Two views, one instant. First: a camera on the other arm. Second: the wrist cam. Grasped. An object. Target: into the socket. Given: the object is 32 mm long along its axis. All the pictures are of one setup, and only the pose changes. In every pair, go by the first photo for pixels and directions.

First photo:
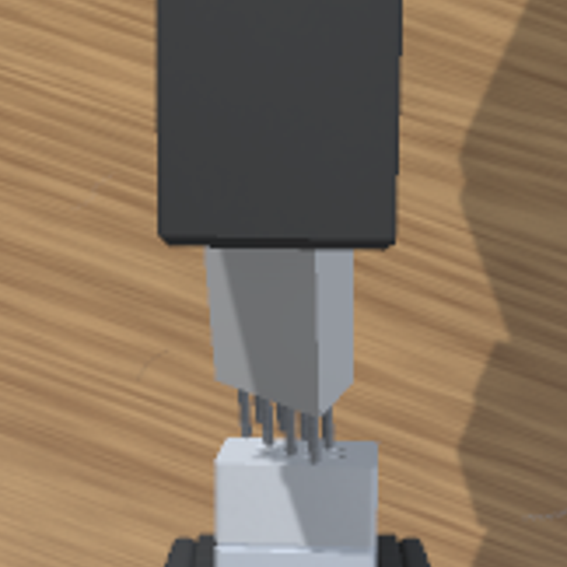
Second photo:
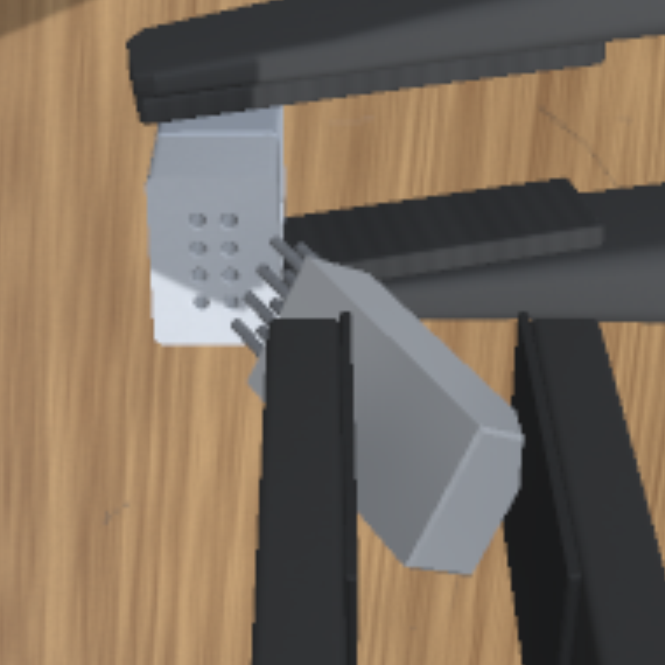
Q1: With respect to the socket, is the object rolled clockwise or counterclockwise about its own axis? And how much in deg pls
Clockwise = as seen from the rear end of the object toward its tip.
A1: Clockwise, 28 degrees
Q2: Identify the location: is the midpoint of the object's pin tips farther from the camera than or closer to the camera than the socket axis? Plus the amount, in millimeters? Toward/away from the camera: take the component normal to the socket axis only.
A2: Closer, 4.4 mm
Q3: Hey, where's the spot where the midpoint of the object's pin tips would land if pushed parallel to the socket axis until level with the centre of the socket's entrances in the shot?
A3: [286, 463]
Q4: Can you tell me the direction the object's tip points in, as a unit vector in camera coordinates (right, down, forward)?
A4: [0.03, 0.77, 0.64]

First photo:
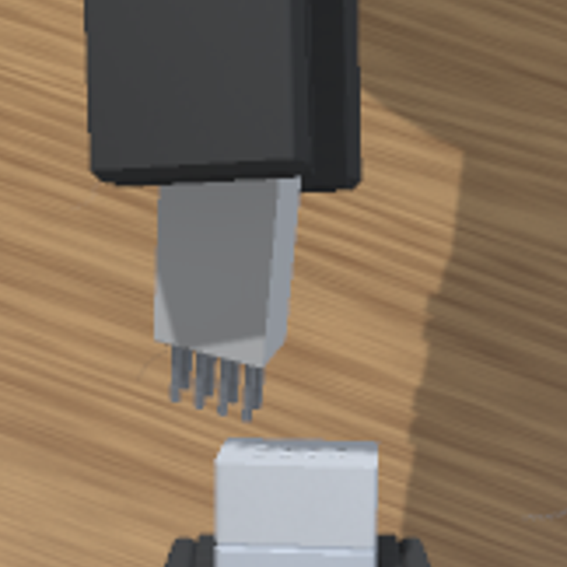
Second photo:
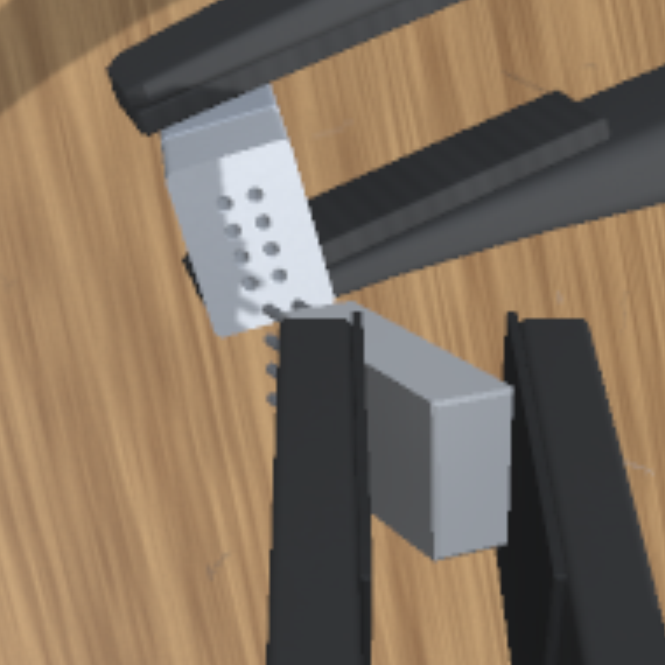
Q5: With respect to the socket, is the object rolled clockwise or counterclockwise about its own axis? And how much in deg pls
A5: Clockwise, 15 degrees
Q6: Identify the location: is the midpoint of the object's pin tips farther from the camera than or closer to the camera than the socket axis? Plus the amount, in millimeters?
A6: Farther, 0.8 mm
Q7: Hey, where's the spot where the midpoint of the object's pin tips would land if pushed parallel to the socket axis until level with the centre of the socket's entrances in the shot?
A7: [215, 449]
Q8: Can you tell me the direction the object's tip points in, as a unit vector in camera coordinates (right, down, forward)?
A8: [-0.09, 0.84, 0.53]

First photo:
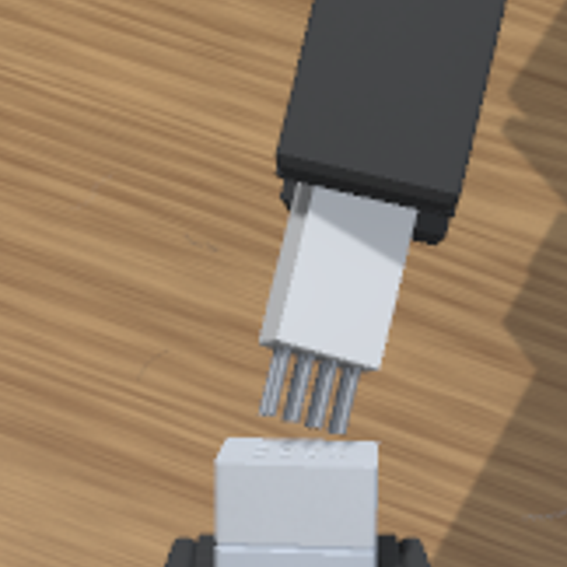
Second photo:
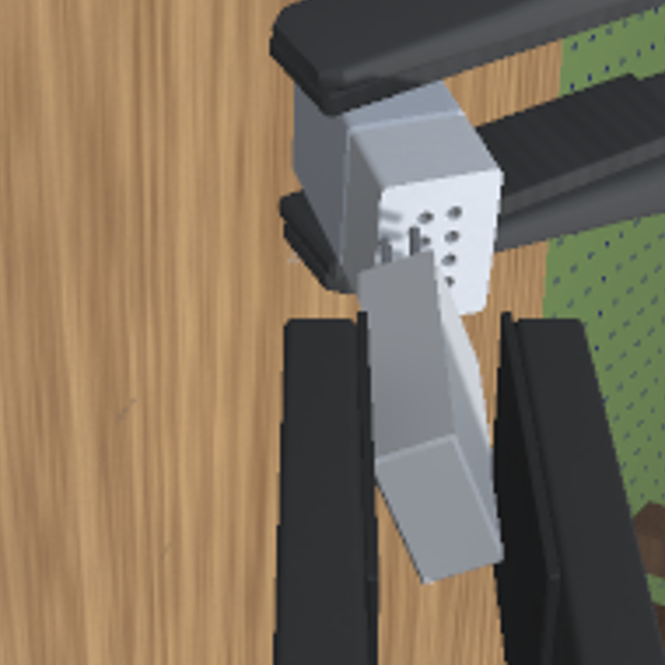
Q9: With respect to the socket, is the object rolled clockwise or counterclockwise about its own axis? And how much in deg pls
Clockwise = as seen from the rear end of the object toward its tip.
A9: Counterclockwise, 21 degrees
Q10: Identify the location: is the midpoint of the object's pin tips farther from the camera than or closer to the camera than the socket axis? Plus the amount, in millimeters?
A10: Farther, 2.6 mm
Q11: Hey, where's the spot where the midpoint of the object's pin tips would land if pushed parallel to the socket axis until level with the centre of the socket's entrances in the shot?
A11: [301, 445]
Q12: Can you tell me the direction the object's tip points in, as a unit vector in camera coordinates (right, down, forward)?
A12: [-0.24, 0.97, -0.07]
